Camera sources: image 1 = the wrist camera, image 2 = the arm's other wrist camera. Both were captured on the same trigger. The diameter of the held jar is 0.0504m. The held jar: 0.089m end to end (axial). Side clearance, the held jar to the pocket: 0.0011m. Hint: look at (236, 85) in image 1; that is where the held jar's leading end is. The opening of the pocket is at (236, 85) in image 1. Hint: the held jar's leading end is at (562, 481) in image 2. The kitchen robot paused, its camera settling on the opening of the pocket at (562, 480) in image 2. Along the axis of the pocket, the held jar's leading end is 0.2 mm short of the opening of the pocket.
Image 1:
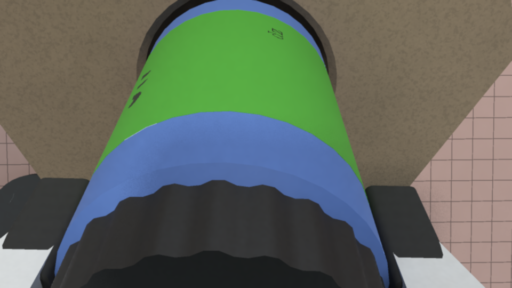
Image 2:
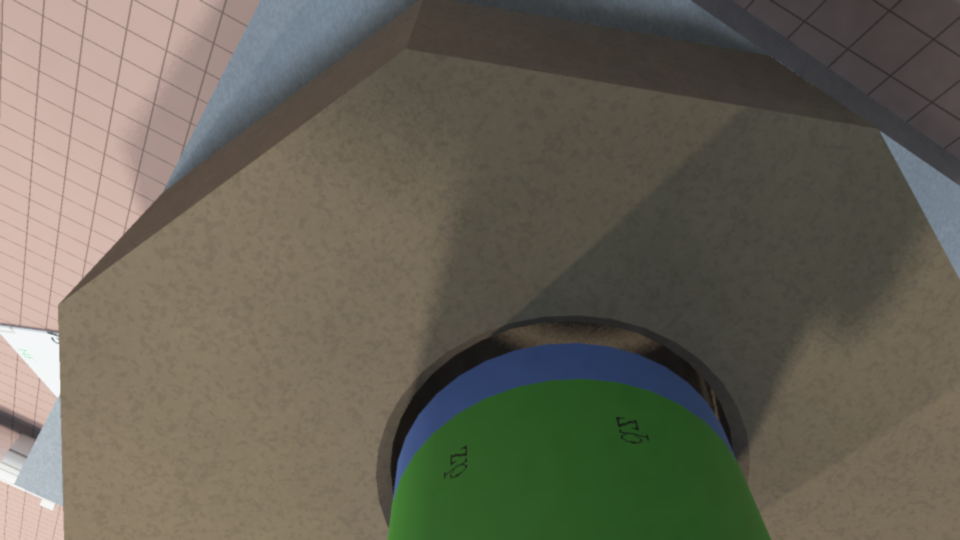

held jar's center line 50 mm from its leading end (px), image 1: (229, 196)
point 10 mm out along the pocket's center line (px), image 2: (568, 524)
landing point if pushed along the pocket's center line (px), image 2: (562, 480)
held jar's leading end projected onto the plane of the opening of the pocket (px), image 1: (236, 85)
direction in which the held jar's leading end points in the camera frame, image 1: [0.00, -0.54, 0.84]
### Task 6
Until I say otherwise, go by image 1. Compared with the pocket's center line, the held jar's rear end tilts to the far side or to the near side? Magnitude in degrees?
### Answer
0 degrees
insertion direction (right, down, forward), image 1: [0.00, -0.54, 0.84]
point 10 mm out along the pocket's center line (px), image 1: (235, 101)
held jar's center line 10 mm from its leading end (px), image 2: (568, 525)
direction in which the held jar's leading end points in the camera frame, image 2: [0.00, -0.42, 0.91]
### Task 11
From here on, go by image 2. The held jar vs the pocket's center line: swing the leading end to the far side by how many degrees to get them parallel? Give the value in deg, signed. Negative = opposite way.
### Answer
0
